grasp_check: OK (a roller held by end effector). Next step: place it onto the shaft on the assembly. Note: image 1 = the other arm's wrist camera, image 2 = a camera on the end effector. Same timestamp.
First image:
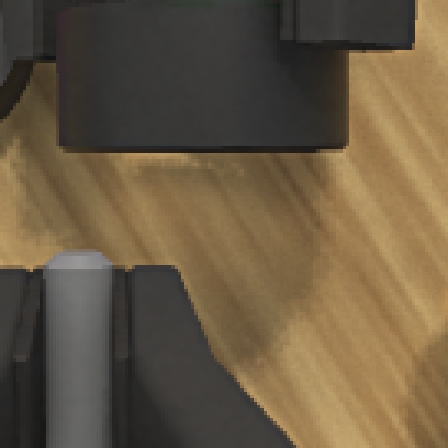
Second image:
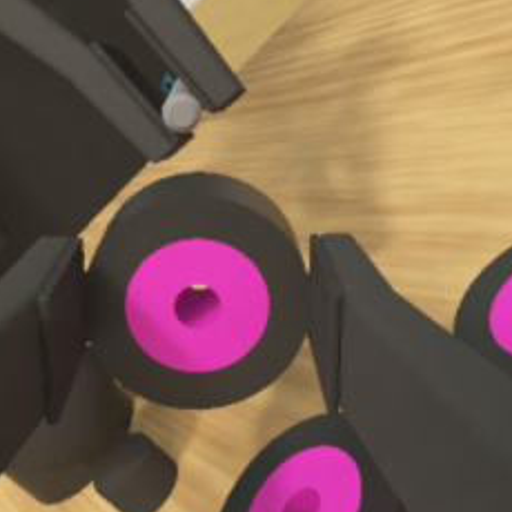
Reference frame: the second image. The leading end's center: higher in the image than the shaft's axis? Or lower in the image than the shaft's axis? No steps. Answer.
Lower
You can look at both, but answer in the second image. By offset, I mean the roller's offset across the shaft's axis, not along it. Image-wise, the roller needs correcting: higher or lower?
Higher
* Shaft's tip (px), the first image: (78, 252)
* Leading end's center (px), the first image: (202, 150)
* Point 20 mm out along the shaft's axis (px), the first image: (76, 82)
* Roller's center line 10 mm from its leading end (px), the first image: (202, 79)
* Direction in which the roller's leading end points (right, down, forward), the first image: [0.00, 1.00, 0.05]
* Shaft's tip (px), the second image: (181, 114)
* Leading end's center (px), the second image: (200, 268)
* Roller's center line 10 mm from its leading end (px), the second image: (198, 287)
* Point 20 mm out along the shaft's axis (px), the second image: (176, 131)
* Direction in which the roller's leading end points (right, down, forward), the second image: [-0.07, -0.24, 0.97]
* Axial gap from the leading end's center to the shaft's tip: 1.2 cm
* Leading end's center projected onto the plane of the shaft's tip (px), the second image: (201, 249)
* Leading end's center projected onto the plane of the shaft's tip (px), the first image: (203, 232)
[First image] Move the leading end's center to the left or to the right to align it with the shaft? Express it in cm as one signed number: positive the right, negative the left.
-1.6
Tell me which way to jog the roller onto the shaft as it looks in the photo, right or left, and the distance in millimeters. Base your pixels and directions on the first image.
Left, 16 millimeters
